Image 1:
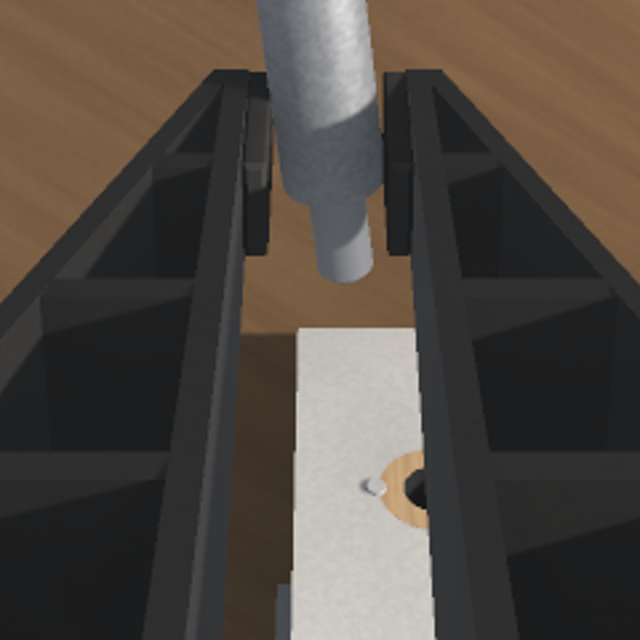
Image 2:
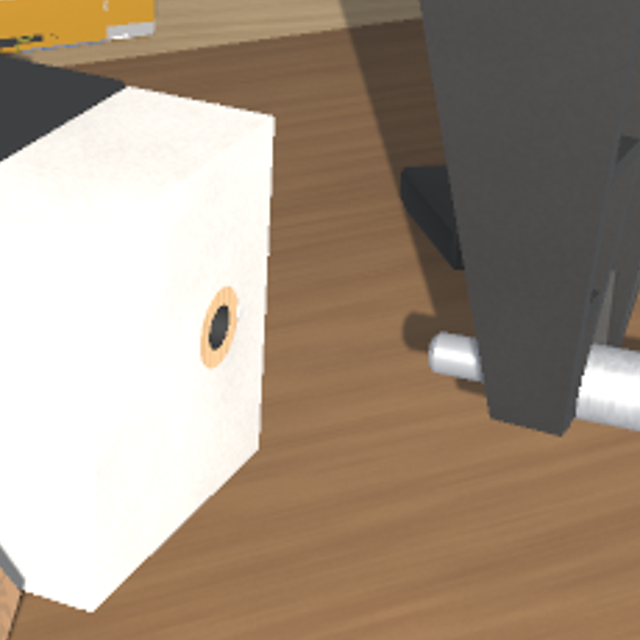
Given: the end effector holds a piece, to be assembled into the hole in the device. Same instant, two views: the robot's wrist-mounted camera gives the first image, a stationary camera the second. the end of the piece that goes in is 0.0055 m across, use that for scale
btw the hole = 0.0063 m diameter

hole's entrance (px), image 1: (433, 488)
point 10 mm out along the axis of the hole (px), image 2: (286, 344)
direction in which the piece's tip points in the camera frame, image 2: [-0.93, -0.18, 0.30]
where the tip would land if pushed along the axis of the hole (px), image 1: (344, 484)
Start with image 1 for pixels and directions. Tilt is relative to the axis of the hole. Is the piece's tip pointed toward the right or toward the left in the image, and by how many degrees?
Toward the right, 6.5°
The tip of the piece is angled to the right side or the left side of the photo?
It is angled to the right side.
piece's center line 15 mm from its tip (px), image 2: (542, 372)
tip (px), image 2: (431, 351)
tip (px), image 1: (346, 271)
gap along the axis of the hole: 27 mm
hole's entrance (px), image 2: (219, 327)
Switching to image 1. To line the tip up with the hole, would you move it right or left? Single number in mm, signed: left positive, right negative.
-9
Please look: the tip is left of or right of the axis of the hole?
left
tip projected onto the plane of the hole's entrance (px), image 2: (249, 306)
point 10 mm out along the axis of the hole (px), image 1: (435, 412)
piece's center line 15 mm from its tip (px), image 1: (329, 142)
